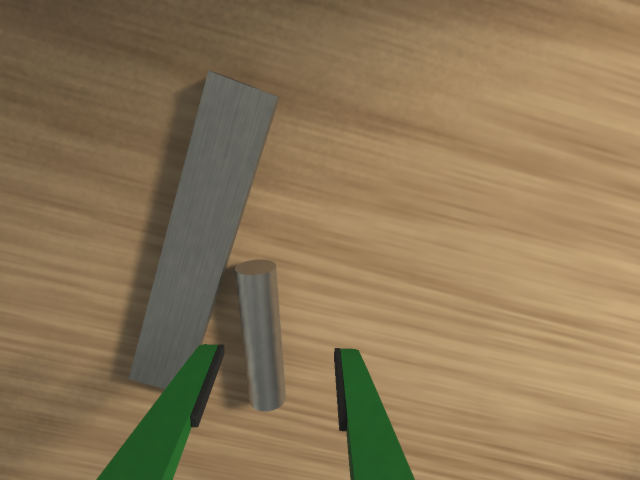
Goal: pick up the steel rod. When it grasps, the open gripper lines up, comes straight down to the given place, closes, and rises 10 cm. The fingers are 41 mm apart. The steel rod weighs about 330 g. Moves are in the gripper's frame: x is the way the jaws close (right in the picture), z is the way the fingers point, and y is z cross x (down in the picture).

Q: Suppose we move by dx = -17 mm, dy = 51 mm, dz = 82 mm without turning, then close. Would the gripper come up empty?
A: Yes.

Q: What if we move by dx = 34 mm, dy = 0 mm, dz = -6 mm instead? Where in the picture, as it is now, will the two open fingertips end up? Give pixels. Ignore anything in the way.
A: [314, 361] and [427, 365]

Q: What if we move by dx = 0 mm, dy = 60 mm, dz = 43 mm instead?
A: [245, 401] and [324, 403]

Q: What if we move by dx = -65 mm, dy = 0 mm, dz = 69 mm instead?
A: [127, 271] and [205, 273]

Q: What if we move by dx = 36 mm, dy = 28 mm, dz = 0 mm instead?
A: [318, 412] and [420, 415]

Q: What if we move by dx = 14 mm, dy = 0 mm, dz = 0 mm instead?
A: [261, 349] and [370, 353]

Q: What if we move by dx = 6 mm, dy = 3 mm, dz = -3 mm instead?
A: [239, 360] and [349, 363]

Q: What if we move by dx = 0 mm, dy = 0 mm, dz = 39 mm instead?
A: [242, 300] and [330, 303]

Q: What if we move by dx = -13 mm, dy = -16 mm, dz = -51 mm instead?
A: [125, 410] and [293, 415]
